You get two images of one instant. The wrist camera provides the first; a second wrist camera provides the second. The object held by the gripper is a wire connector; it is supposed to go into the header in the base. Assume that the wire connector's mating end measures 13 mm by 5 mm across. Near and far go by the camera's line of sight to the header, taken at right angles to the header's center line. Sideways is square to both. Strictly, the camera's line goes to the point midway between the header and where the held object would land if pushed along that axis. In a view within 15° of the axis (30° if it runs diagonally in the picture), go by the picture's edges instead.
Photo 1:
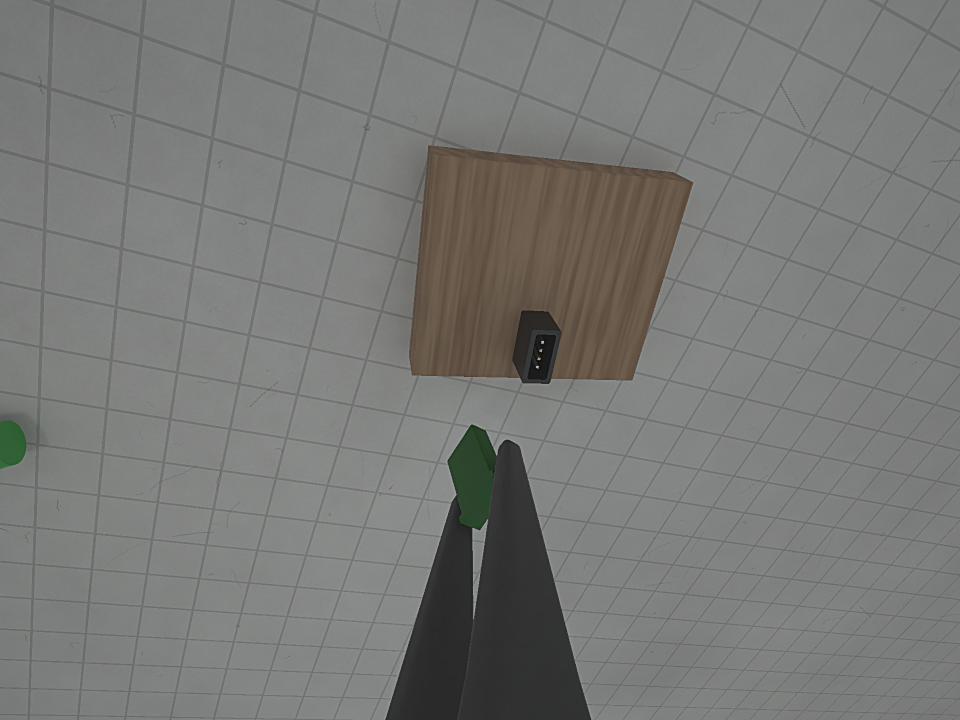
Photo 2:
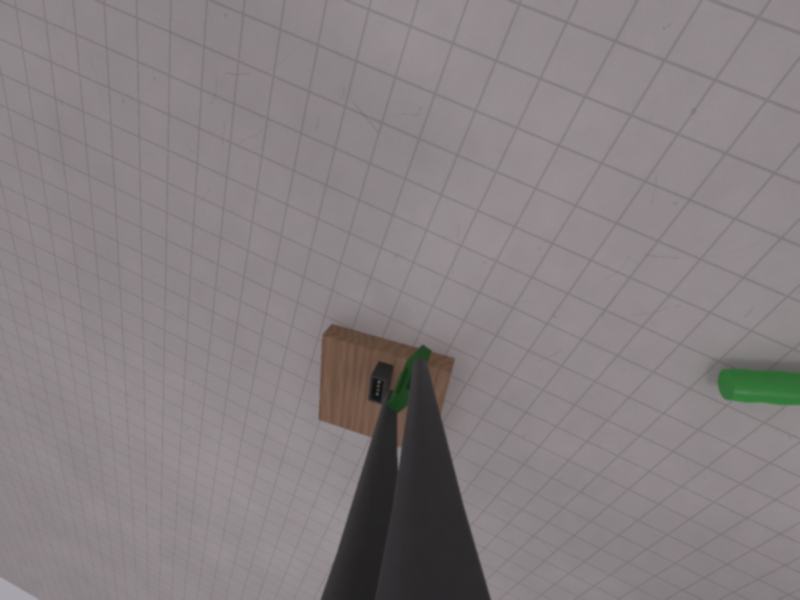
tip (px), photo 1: [466, 445]
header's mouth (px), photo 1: [541, 357]
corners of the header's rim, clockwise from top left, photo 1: [536, 334], [556, 335], [546, 379], [526, 379]
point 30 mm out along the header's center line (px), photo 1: [579, 428]
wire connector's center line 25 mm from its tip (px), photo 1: [485, 500]
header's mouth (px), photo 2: [376, 390]
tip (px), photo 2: [419, 355]
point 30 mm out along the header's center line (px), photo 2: [352, 437]
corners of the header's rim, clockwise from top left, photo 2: [372, 377], [384, 380], [380, 402], [370, 399]
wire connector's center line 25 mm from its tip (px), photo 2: [402, 399]
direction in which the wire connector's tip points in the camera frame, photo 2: [0.29, -0.54, 0.79]
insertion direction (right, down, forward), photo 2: [0.27, -0.42, 0.86]
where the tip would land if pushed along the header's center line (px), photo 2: [420, 353]
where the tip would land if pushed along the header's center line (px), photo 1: [465, 442]

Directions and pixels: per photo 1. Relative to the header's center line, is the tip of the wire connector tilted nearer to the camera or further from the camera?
further

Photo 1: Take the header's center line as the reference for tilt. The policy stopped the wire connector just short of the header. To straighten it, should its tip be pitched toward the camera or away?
Its tip should be pitched toward the camera.

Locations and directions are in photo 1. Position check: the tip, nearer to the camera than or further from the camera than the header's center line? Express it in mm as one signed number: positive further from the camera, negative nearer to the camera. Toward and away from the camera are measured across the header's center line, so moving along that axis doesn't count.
17.3

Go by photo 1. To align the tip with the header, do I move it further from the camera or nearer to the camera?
nearer

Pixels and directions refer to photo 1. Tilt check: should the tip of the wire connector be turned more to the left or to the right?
right

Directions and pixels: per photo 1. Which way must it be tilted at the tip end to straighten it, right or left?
right

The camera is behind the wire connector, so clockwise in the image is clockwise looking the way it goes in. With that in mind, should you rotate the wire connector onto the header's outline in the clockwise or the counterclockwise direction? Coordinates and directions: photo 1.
Rotate it in the counterclockwise direction.

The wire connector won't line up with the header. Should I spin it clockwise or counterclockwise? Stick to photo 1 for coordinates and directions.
Spin it 26° counterclockwise.

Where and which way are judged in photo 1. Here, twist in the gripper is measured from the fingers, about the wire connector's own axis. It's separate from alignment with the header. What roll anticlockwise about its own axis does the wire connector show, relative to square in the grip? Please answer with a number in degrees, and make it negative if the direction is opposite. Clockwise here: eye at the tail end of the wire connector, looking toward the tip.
0

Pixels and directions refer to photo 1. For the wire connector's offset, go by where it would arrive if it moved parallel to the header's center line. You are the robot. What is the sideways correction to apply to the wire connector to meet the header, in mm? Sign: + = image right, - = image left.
+26.8 mm

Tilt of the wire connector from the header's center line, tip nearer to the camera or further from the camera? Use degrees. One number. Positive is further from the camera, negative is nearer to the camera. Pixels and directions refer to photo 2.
-8

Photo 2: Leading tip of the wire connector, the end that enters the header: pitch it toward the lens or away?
Away
